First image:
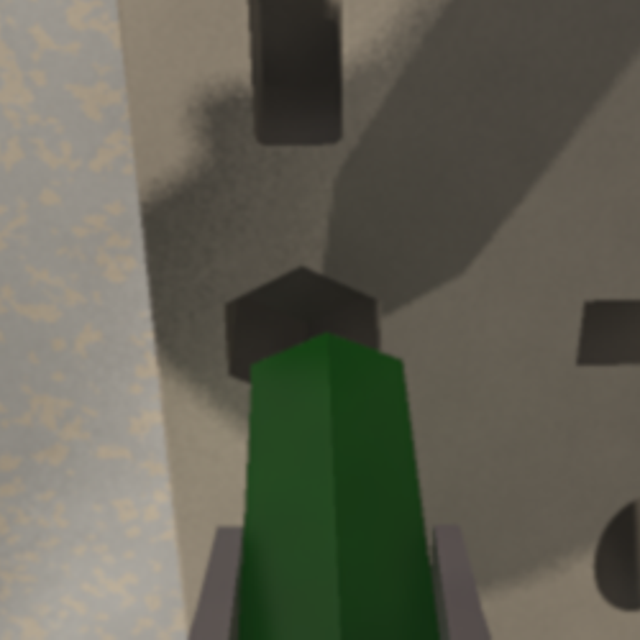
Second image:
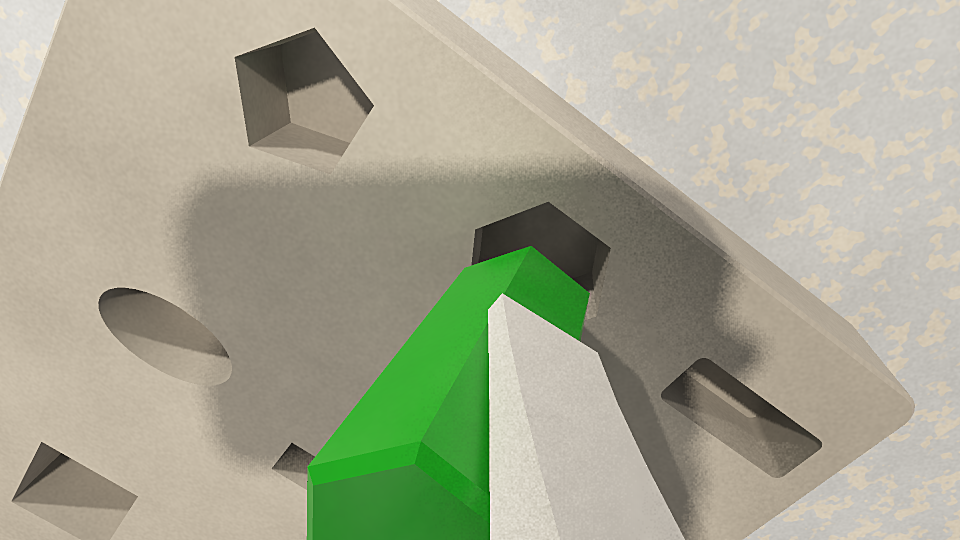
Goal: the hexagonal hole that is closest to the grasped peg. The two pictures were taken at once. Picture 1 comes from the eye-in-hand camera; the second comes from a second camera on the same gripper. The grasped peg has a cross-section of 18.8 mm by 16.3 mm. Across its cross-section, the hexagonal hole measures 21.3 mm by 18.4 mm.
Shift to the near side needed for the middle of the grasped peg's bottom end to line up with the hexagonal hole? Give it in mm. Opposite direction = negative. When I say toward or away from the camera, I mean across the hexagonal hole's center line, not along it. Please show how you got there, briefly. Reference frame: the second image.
The second image: tip at (522, 310), hexagonal hole at (537, 273)
The first image: tip at (327, 382), hexagonal hole at (303, 339)
Let g be the gap along the axis, d the offset away from the second image's camera, and s the offset to the right in the second image
s ≈ -1.5 mm
In the second image it looks 4.9 mm out along the axis: 0.43 g + 0.9 d + 0.02 s = 4.9
In the first image it looks 4.5 mm out along the axis: 0.67 g - 0.42 d - 0.61 s = 4.5
Solving: g = 6.8 mm, d = 2.2 mm
So: 2.2
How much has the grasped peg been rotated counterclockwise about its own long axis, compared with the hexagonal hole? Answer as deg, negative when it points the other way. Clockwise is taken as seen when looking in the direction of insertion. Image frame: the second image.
0
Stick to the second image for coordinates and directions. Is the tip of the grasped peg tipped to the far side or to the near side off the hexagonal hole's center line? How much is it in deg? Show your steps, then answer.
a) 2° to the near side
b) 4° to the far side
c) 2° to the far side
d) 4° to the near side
Tip at (522, 310)
30 mm back along its center line: (458, 447)
If it were straight, that would be at (504, 473)
The difference has a component of 17.6 px to the near side
At about 8.74 px/mm, that's 17.6 / 8.74 = 2.0 mm
Its back end leans asin(2.0 / 30) = 4° that way, so its tip points to the far side
So: b
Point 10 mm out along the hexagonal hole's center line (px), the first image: (302, 406)
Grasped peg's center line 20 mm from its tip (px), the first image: (335, 577)
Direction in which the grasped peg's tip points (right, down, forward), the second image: [0.25, -0.35, 0.90]
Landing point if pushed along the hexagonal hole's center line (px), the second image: (524, 287)
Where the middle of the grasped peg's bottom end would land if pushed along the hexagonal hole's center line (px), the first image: (326, 339)
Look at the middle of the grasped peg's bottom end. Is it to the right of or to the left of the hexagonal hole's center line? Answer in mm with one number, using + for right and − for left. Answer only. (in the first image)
2.7
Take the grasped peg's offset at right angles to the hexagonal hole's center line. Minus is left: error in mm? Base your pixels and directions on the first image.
2.7 mm
